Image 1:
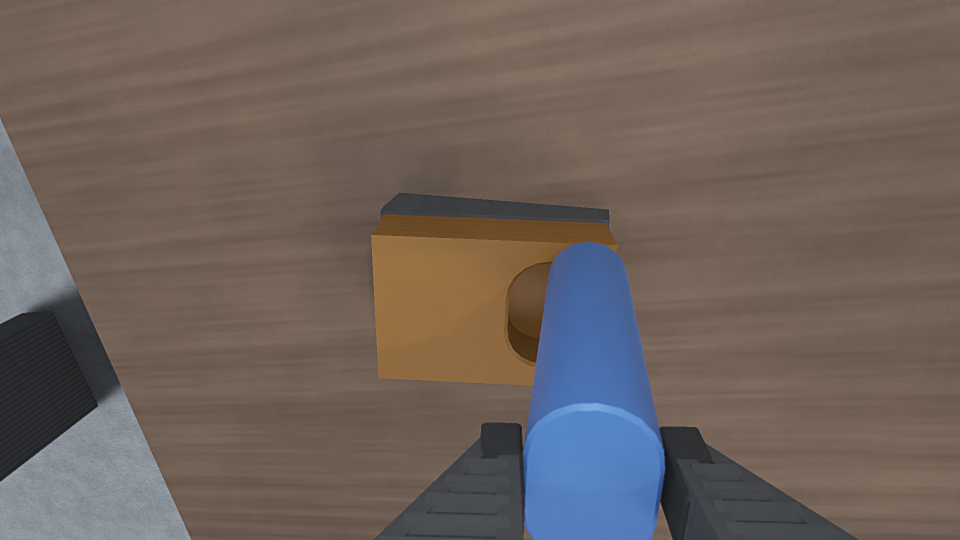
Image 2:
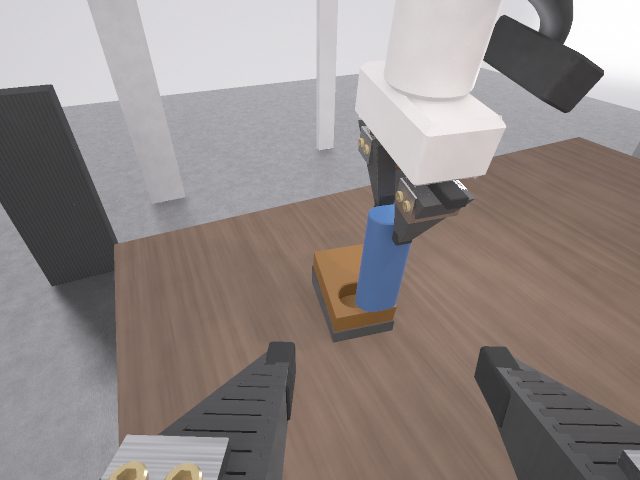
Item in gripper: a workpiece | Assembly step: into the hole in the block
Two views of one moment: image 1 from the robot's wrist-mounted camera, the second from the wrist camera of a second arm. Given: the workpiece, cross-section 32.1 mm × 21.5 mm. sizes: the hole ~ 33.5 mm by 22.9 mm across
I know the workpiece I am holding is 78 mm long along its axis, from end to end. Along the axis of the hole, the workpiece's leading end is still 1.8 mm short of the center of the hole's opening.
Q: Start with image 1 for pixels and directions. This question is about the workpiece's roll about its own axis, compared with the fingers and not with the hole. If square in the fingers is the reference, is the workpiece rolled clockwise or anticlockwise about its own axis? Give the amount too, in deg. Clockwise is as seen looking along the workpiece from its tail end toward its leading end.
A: clockwise, 0.2°
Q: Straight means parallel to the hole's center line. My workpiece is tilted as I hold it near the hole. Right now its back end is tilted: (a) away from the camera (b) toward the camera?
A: b
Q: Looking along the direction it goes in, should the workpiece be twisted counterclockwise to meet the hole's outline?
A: No.
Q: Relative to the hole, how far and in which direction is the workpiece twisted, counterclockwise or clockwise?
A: It's twisted 1.8° counterclockwise.
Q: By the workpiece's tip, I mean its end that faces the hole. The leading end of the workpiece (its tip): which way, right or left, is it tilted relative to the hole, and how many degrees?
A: Right, 6.6°
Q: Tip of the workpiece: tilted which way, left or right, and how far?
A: 6.6° to the right
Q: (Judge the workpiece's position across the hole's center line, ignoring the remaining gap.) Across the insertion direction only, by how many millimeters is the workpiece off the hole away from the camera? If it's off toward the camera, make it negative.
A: -5.4 mm
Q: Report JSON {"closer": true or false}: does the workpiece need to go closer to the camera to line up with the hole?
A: {"closer": false}
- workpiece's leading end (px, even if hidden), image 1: (585, 294)
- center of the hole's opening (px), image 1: (547, 317)
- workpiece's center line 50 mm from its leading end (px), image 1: (587, 392)
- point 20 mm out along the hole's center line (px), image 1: (552, 353)
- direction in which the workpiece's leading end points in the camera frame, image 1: [0.17, -0.35, 0.92]
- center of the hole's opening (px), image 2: (360, 293)
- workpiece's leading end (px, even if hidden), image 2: (375, 300)
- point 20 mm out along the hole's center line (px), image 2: (363, 277)
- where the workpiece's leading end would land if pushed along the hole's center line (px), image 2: (375, 302)
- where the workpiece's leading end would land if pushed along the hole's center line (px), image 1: (585, 292)
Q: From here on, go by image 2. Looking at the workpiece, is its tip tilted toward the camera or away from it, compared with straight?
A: toward
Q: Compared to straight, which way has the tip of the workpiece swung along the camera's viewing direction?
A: Toward the camera
